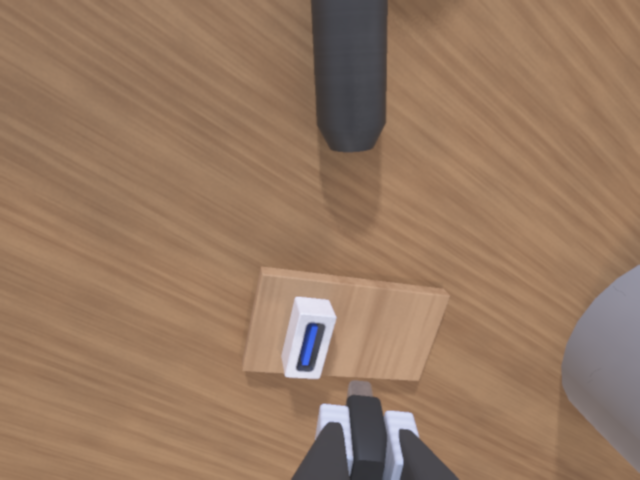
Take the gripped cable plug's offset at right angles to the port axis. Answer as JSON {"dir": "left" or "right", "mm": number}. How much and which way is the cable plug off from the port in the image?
{"dir": "right", "mm": 7.1}
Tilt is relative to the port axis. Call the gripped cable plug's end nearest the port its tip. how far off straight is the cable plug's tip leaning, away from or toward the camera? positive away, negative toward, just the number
+6°
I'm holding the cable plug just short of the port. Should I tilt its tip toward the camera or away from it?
Toward the camera.
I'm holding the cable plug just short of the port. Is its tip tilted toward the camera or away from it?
Away from the camera.
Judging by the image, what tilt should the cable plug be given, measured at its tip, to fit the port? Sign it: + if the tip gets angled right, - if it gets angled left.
-10°
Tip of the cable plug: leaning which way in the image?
Right
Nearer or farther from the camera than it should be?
farther
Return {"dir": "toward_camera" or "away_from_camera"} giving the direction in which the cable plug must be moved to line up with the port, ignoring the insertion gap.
{"dir": "toward_camera"}
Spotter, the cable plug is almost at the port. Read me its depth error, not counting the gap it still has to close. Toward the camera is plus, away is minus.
-3.4 mm
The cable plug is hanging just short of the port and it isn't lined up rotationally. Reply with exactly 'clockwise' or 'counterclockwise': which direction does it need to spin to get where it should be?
clockwise
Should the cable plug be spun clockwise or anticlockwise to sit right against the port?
clockwise
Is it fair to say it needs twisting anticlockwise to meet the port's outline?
No
